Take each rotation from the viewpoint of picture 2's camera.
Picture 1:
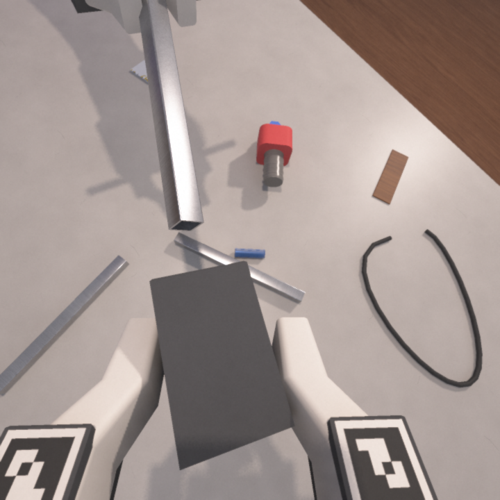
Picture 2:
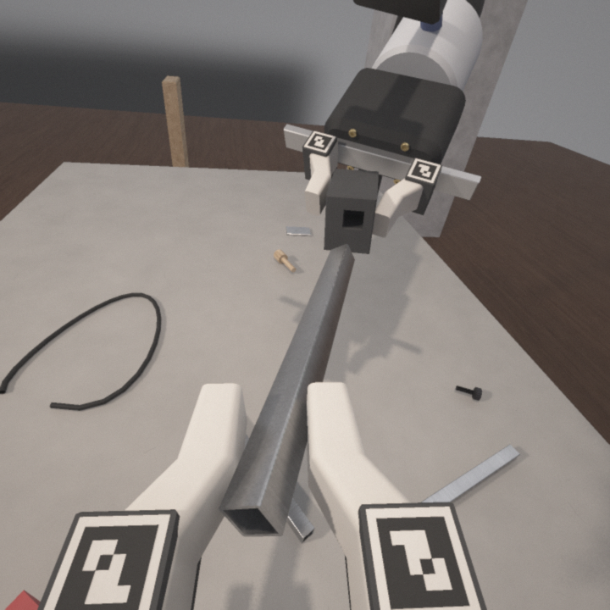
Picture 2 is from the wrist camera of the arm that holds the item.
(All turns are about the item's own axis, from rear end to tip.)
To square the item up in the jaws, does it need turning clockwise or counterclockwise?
Clockwise
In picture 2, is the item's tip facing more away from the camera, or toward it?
Away
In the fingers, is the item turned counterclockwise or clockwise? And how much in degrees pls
Counterclockwise, 28°
